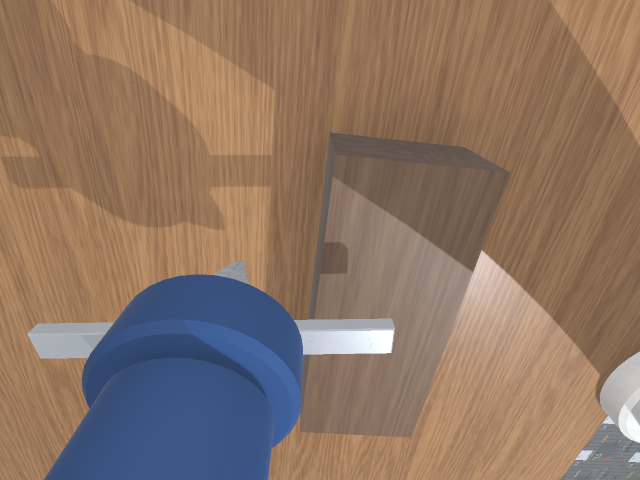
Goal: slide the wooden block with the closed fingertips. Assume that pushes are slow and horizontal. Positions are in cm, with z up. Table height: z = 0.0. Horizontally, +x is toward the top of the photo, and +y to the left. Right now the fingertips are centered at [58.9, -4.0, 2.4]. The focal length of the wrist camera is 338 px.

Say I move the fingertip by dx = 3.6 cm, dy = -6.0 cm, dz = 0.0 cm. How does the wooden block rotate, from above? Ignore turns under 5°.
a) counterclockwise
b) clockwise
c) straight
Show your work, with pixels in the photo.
The push goes from [241, 268] to [371, 197].
In the photo, it goes mostly right.
The center of mass is at [375, 301].
The push's line passes above the center of mass.
Pushing right, above the center of mass, turns it clockwise.
Answer: b
